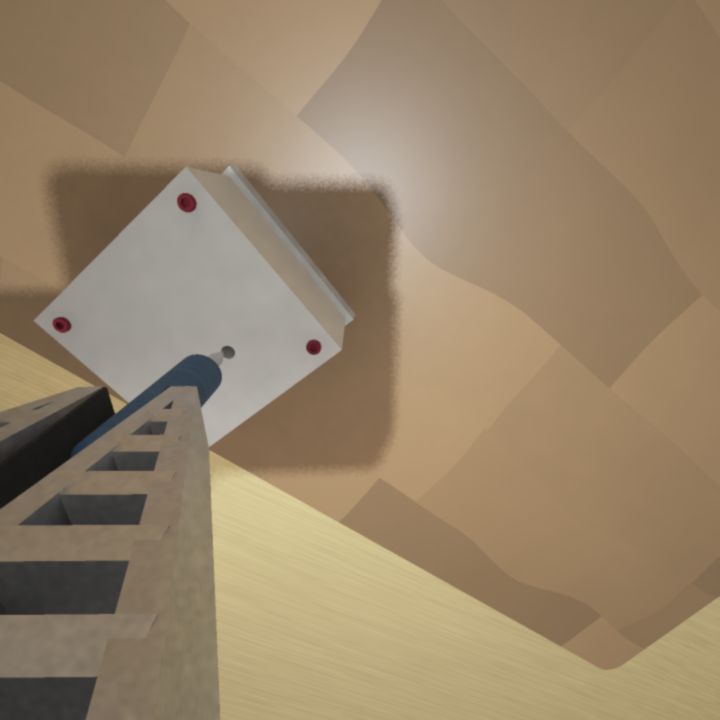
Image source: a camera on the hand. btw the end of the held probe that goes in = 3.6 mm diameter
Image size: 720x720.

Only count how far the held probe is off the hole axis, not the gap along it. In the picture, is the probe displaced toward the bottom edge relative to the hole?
No

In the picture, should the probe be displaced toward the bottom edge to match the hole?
Yes
